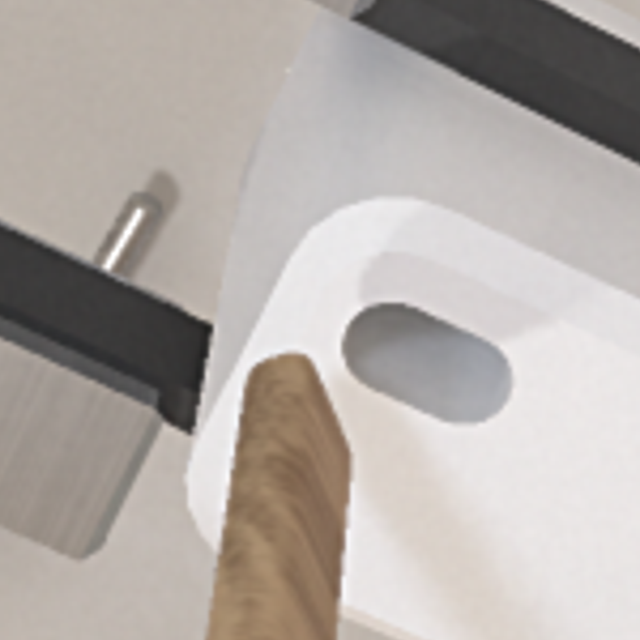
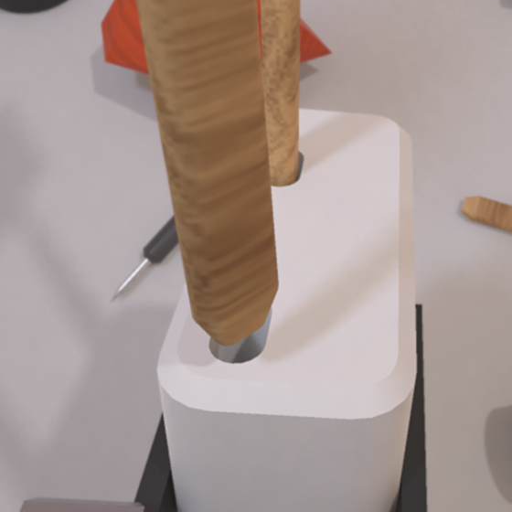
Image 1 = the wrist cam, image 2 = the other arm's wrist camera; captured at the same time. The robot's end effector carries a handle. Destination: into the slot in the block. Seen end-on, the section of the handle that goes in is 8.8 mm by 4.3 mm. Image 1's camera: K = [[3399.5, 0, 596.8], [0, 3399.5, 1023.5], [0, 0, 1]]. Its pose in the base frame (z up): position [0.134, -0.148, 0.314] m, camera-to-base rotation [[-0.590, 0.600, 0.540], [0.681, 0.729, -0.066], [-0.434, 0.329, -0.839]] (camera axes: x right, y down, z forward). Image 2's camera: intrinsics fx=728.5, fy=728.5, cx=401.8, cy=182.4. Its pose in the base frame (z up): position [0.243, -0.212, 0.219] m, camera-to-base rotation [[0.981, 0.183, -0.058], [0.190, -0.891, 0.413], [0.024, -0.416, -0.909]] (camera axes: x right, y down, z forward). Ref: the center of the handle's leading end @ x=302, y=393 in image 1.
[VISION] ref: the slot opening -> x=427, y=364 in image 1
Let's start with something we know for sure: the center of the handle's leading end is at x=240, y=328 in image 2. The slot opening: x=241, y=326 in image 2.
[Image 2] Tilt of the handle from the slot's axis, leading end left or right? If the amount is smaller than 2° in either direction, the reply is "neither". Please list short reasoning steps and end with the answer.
Leading end at x=240, y=328
20 mm back along its center line: x=218, y=154
If it were straight, that would be at x=231, y=153
The difference has a component of 13.2 px left
At about 12.71 px/mm, that's 13.2 / 12.71 = 1.0 mm
Its back end leans asin(1.0 / 20) = 3° that way, so its leading end points right
Final answer: Right
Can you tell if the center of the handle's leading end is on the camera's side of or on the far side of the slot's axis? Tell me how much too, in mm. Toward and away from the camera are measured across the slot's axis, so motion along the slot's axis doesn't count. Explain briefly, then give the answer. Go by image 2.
Image 2: leading end at x=240, y=328, slot at x=241, y=326
Image 1: leading end at x=302, y=393, slot at x=427, y=364
Let g be the gap along the axis, d the offset away from image 2's camera, and s the offset to the right in image 2
s ≈ -0.2 mm
In image 2 it looks -0.1 mm out along the axis: 0.7 g + 0.72 d = -0.1
In image 1 it looks -6.9 mm across the axis (right is positive): 0.99 d - 0.16 s = -6.9
Solving: g = 7.1 mm, d = -7.0 mm
Final answer: Camera's side, 7.0 mm
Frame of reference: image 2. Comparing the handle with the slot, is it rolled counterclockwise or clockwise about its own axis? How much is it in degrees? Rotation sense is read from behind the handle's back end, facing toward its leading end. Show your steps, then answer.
Across its leading end, its midline runs from x=217, y=342 to x=262, y=314
Matched to the slot, that would run from x=234, y=349 to x=244, y=309
So it's rolled about 44° clockwise
Final answer: Clockwise, 44°
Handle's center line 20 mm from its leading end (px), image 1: x=281, y=569
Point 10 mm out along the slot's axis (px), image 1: x=420, y=452
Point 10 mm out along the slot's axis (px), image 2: x=238, y=257
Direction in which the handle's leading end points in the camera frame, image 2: [-0.04, 0.82, 0.57]
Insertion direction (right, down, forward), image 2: [-0.09, 0.82, 0.56]
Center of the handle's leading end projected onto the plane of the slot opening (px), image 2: x=242, y=376
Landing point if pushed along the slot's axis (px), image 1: x=311, y=333
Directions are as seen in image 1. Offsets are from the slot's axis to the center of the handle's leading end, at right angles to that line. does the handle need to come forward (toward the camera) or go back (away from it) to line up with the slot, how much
back, 1.0 mm
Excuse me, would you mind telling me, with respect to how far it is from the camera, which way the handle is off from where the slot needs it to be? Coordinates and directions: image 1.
Too near the camera
